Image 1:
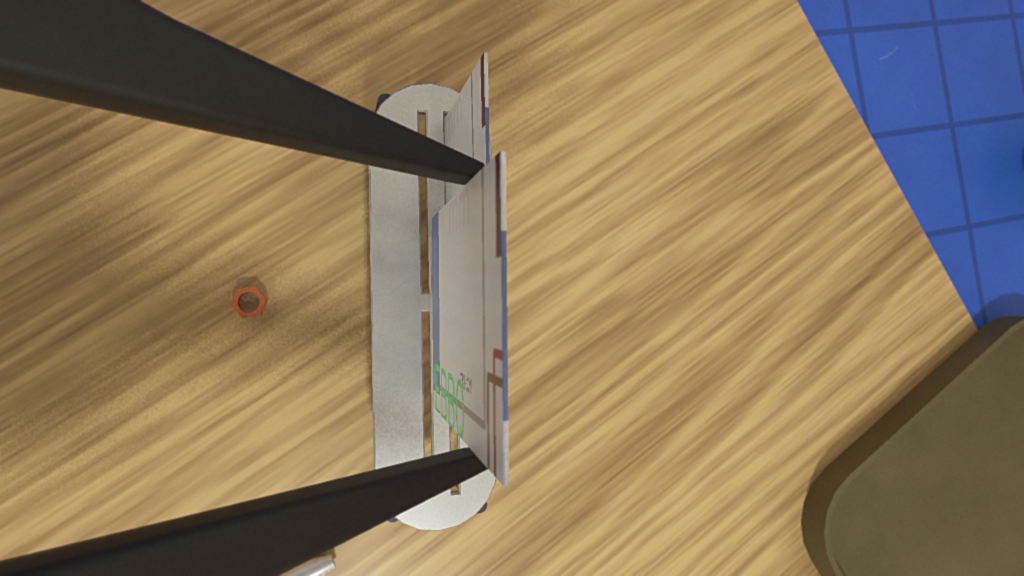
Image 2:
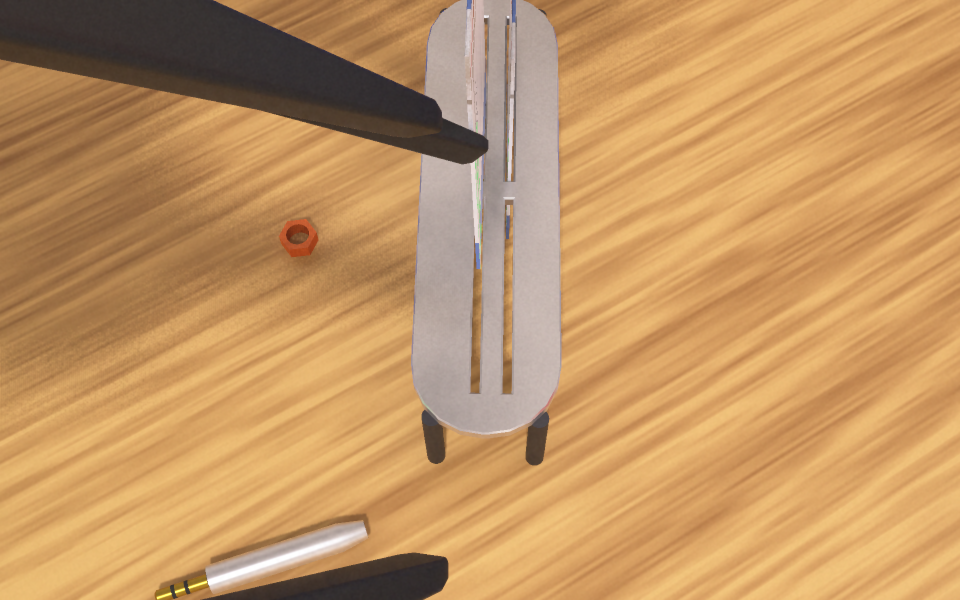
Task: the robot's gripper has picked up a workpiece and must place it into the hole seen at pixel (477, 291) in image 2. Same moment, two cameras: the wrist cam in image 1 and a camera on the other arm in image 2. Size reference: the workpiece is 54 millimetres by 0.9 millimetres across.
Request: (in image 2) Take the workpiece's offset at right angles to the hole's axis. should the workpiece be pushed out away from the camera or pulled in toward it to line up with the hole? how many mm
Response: pulled in toward the camera, 27.5 mm
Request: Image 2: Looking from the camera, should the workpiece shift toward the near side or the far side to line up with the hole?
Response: Near side
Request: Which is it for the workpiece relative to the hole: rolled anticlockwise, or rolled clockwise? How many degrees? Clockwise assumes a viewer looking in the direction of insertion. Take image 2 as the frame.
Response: Clockwise, 1°
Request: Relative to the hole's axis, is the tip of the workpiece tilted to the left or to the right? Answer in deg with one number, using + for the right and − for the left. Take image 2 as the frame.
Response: 1
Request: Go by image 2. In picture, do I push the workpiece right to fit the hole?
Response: No
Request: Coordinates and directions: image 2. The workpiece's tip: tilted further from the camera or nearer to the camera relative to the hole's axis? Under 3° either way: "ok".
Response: ok
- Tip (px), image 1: (434, 312)
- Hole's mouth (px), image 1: (427, 403)
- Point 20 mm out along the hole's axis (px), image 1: (438, 412)
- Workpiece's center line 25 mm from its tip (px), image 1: (447, 313)
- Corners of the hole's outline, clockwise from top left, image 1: (422, 312), (429, 311), (433, 494), (425, 495)
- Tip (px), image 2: (481, 175)
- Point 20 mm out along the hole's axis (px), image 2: (476, 254)
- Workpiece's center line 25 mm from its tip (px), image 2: (479, 121)
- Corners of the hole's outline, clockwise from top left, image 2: (475, 198), (483, 198), (479, 391), (470, 391)
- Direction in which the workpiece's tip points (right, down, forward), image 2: [0.02, 0.42, 0.91]
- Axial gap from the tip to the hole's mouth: 11.6 mm
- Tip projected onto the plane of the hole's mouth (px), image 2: (481, 198)
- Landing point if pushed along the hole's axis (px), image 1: (428, 312)
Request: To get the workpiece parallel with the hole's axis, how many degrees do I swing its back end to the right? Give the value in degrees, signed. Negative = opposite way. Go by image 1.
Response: 1
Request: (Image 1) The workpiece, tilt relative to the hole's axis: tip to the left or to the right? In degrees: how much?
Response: Right, 1°
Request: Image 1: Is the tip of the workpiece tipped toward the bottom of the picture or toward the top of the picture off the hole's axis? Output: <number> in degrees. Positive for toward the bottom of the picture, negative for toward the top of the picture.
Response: -1
